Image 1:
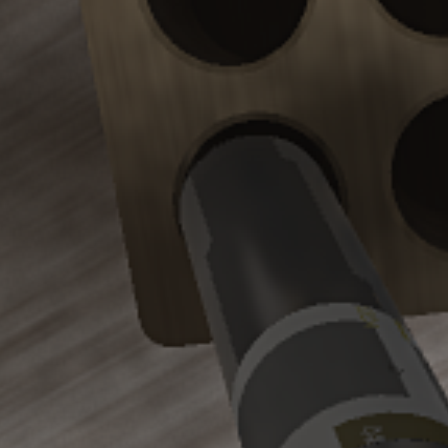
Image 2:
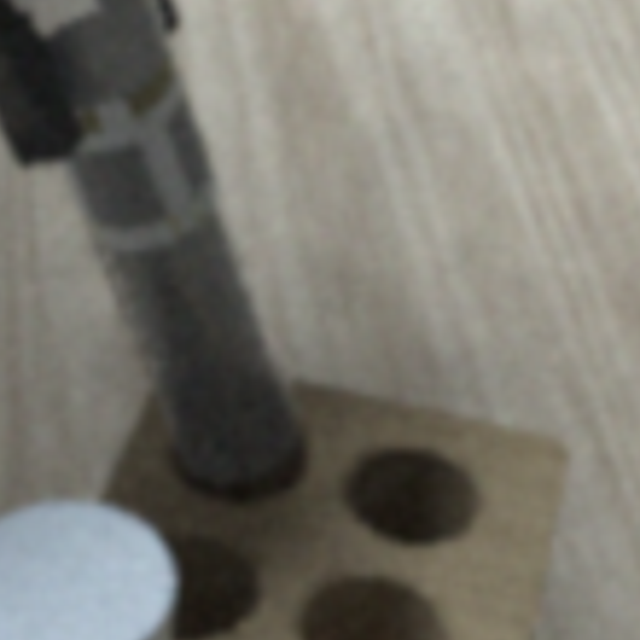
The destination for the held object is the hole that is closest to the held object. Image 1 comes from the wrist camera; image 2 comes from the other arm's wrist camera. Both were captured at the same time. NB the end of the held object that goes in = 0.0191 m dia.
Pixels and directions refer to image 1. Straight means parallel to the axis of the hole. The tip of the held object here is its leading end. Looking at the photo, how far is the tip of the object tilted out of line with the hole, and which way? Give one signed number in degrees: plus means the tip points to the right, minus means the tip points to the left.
-12°

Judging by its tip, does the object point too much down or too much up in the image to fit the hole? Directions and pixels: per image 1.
up

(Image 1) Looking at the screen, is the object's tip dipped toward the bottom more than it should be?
No

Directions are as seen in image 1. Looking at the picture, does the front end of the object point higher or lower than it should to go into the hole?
higher
